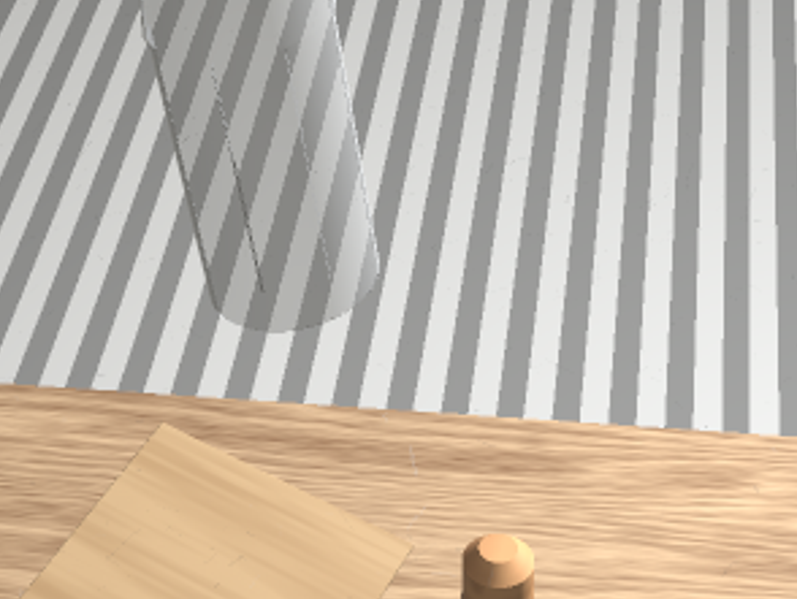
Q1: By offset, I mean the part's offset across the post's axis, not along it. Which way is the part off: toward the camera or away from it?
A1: Away from the camera, 20.7 mm.
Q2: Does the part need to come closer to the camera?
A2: Yes.
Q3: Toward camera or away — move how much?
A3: 20.7 mm toward the camera.
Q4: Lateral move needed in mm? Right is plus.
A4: 14.4 mm
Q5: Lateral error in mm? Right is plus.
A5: -14.4 mm
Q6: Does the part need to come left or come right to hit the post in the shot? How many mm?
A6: Right, 14.4 mm
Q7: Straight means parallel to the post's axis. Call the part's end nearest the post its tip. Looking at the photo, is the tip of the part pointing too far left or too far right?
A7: It's pointing too far right.
